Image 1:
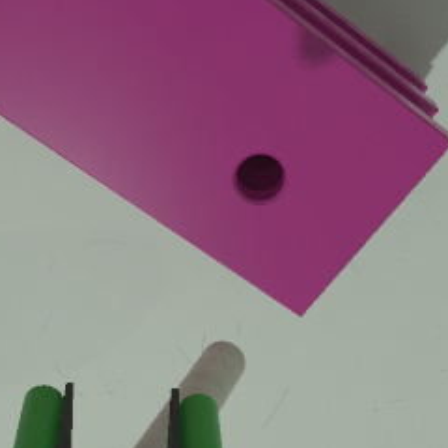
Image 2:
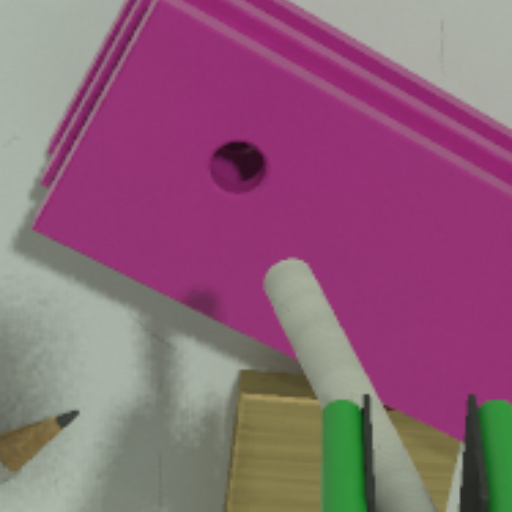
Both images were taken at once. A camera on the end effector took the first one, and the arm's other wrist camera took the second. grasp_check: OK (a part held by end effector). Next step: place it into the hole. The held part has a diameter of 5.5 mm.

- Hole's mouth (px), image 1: [260, 179]
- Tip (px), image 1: [223, 362]
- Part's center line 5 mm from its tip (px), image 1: [213, 376]
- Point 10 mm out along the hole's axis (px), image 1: [261, 204]
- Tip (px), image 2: [287, 280]
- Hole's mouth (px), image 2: [237, 169]
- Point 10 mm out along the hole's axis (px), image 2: [239, 200]
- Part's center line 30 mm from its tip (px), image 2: [376, 454]
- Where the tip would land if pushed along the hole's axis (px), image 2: [272, 123]
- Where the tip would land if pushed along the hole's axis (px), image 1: [225, 215]

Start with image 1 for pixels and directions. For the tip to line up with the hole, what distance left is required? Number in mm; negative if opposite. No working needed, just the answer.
-5.5

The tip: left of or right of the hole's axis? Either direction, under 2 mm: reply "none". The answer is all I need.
Left

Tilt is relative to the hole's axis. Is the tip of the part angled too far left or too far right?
Too far right

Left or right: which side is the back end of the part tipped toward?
Left

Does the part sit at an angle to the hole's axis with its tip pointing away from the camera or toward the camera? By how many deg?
Away, 10°

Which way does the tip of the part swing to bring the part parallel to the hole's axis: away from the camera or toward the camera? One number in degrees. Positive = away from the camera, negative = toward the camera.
-10

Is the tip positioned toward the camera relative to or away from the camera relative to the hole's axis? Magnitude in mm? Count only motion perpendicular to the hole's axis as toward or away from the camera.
Away, 5.8 mm
